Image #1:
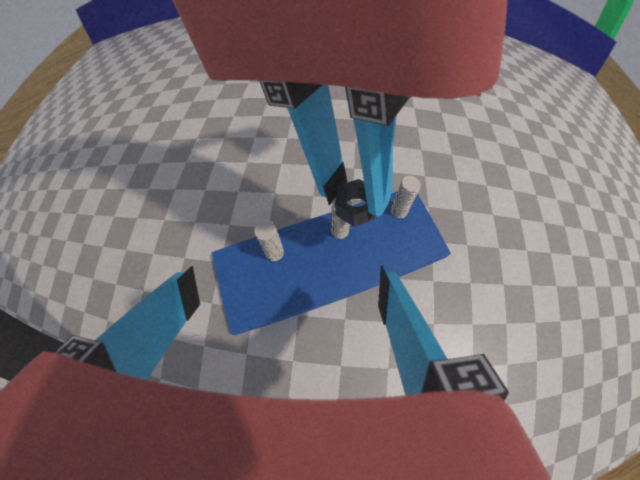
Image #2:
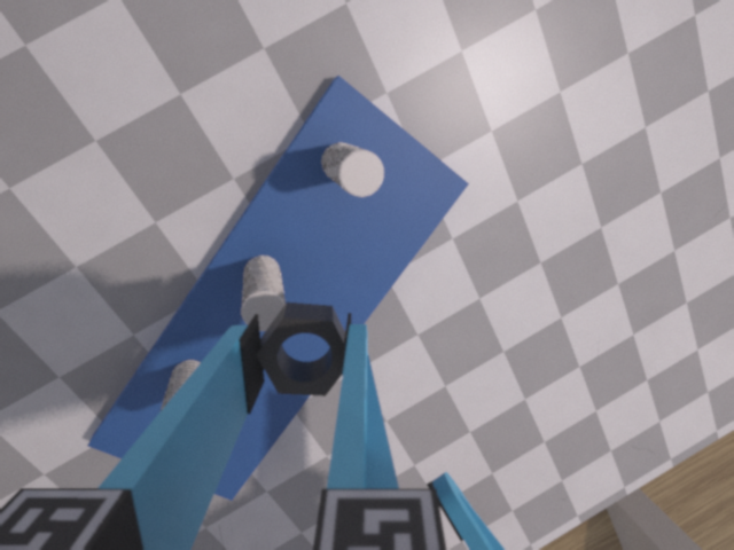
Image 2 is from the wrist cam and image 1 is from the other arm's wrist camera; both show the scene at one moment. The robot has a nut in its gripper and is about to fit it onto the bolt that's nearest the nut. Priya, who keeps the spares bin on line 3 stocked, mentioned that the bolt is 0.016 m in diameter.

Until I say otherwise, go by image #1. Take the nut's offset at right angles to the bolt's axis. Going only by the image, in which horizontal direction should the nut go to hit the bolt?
Leftward
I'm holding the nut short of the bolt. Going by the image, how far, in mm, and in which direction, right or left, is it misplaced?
10.1 mm, right
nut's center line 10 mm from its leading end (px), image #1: [356, 199]
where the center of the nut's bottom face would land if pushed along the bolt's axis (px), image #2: [302, 322]
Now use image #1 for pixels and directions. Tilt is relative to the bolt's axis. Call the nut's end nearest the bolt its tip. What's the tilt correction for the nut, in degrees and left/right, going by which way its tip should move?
6° left
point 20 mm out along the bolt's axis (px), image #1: [344, 188]
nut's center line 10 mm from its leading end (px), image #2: [305, 352]
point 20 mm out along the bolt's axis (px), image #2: [265, 337]
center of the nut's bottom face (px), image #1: [356, 208]
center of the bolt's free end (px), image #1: [342, 204]
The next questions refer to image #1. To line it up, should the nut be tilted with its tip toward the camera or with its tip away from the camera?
Tilt it 5° with its tip away from the camera.
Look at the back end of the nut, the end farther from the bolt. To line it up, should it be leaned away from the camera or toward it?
Toward it
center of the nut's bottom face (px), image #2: [306, 339]
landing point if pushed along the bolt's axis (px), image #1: [354, 218]
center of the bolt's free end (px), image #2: [264, 311]
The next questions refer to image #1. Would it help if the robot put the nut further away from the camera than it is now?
Yes
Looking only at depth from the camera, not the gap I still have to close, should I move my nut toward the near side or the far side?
Toward the far side.
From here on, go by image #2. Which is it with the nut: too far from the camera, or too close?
Too far from the camera, 6.4 mm.
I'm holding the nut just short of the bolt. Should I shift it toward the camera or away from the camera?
I should shift it toward the camera.
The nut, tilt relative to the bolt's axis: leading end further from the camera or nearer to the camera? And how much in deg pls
further, 3°
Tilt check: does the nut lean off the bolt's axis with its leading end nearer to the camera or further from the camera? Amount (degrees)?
further, 3°
